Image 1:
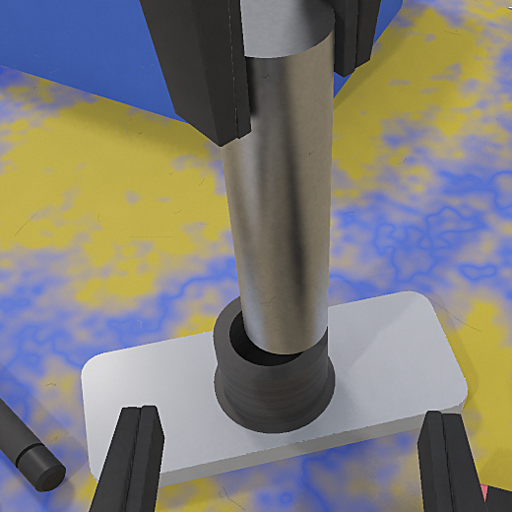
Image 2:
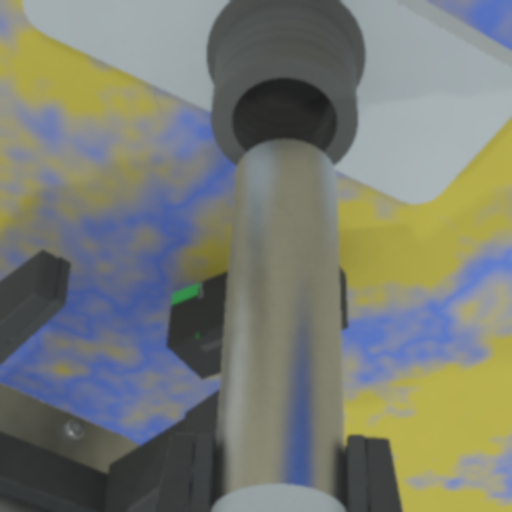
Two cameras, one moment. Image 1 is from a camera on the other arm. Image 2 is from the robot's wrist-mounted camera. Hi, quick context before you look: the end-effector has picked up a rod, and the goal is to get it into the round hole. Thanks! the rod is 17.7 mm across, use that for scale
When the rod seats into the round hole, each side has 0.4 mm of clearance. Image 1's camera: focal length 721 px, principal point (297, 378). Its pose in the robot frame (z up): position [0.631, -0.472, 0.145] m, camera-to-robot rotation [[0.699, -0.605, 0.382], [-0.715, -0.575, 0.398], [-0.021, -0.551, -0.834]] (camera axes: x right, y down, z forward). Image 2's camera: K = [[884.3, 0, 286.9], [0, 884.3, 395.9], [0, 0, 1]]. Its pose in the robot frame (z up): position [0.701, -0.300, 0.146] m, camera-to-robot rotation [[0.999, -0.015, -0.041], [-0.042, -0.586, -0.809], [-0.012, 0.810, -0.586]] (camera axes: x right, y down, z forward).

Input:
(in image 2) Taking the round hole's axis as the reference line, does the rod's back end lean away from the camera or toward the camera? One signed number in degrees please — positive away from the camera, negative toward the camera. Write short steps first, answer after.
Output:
Tip at (285, 180)
50 mm back along its center line: (280, 419)
If it were straight, that would be at (280, 418)
The difference has a component of 0.3 px away from the camera
At about 4.03 px/mm, that's 0.3 / 4.03 = 0.1 mm
Its back end leans asin(0.1 / 50) = 0° that way
Answer: 0
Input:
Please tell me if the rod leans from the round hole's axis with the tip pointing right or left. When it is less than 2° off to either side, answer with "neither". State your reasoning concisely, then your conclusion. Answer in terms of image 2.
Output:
Tip at (285, 180)
50 mm back along its center line: (280, 419)
If it were straight, that would be at (280, 418)
The difference has a component of 0.0 px right
At about 7.13 px/mm, that's 0.0 / 7.13 = 0.0 mm
Its back end leans asin(0.0 / 50) = 0° that way
Answer: neither
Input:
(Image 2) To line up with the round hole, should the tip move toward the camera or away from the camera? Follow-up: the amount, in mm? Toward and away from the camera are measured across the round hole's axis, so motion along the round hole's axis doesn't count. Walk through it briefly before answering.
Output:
Image 2: tip at (285, 180), round hole at (284, 123)
Image 1: tip at (285, 320), round hole at (270, 332)
Let g be the gap along the axis, d the offset away from image 2's camera, and s the offset to the right in image 2
s ≈ 0.4 mm
In image 2 it looks 9.4 mm out along the axis: 0.6 g + 0.8 d = 9.4
In image 1 it looks 2.2 mm out along the axis: 0.61 g - 0.64 d + 0.48 s = 2.2
Solving: g = 8.7 mm, d = 5.2 mm
Answer: Toward, 5.2 mm
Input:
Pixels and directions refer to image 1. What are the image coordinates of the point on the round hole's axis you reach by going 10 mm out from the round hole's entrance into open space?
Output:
(268, 303)
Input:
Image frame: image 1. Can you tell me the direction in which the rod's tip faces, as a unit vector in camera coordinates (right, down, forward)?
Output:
[0.02, 0.55, 0.83]
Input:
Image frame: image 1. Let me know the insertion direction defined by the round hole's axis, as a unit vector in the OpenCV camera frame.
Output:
[0.02, 0.55, 0.83]
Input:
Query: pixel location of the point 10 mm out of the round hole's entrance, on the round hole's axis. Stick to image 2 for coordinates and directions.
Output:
(283, 161)
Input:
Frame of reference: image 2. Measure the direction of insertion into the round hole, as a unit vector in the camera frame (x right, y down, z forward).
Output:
[0.01, -0.81, 0.59]
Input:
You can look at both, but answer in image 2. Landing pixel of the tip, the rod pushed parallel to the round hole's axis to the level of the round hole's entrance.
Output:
(286, 148)
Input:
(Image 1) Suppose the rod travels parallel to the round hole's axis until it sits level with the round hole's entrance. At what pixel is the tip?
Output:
(287, 344)
